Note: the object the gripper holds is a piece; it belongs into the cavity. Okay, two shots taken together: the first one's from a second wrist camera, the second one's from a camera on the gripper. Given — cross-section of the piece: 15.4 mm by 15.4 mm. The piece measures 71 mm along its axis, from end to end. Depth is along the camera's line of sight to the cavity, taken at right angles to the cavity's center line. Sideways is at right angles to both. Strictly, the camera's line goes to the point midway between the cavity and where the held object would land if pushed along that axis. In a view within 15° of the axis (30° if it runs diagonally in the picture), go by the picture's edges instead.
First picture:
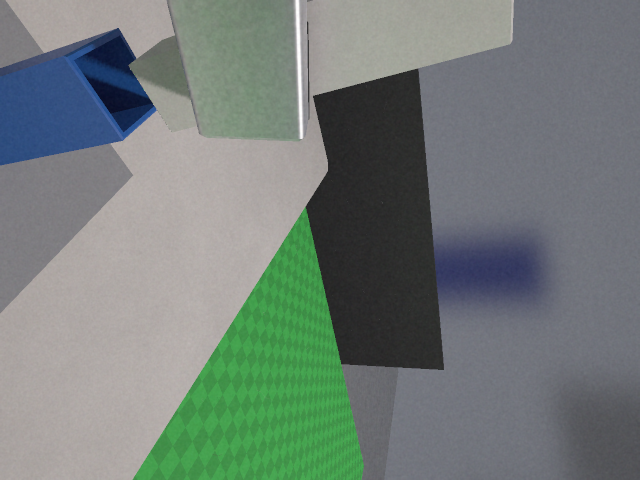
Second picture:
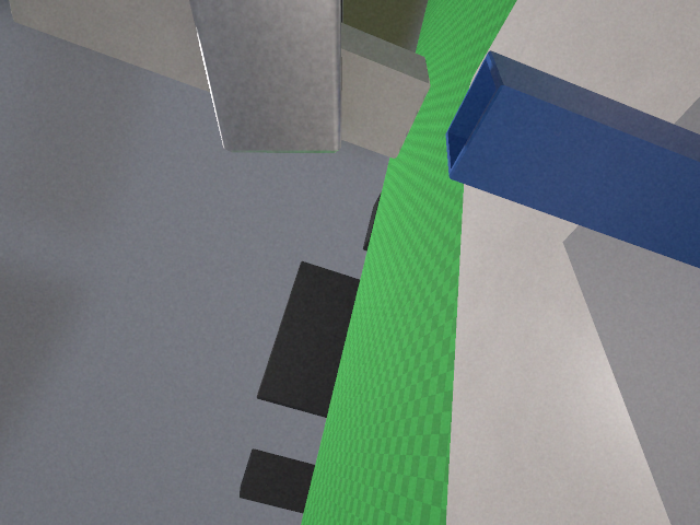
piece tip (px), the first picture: (165, 86)
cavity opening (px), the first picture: (121, 83)
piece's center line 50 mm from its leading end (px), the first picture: (381, 18)
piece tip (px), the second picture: (411, 108)
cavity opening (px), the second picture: (468, 113)
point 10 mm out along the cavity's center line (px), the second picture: (421, 95)
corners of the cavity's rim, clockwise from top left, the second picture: (485, 58), (496, 89), (450, 169), (447, 132)
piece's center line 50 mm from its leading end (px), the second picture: (156, 9)
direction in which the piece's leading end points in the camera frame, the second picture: [0.94, 0.29, 0.17]
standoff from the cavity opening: 10.9 mm
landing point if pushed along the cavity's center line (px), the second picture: (461, 126)
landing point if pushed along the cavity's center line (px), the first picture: (129, 95)
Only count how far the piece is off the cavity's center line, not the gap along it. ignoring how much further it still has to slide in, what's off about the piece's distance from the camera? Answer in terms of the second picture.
it's too far
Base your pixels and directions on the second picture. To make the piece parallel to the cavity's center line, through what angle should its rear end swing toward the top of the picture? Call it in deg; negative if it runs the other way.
-1
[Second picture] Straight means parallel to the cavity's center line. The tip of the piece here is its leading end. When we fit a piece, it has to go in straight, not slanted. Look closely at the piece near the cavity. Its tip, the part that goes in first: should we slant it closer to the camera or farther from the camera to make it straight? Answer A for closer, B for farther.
A
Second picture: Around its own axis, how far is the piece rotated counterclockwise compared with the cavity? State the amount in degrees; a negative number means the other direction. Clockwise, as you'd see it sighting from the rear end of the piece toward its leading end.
1
